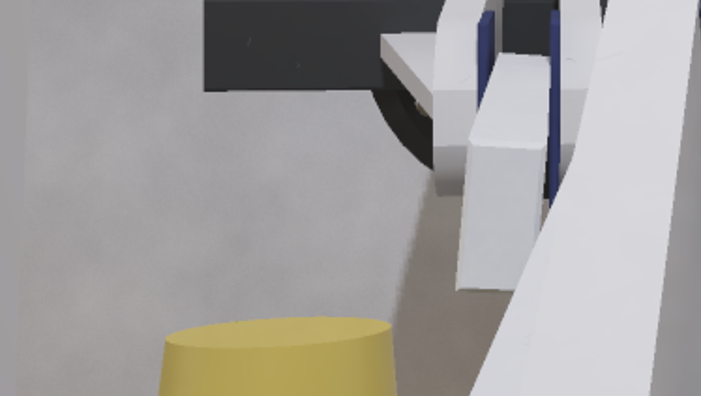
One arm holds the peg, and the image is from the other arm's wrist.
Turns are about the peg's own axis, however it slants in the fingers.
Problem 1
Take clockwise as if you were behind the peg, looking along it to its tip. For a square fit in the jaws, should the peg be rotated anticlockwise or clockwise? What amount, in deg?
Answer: 5° clockwise
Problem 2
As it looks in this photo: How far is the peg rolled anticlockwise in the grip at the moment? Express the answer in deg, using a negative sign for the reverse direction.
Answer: -5
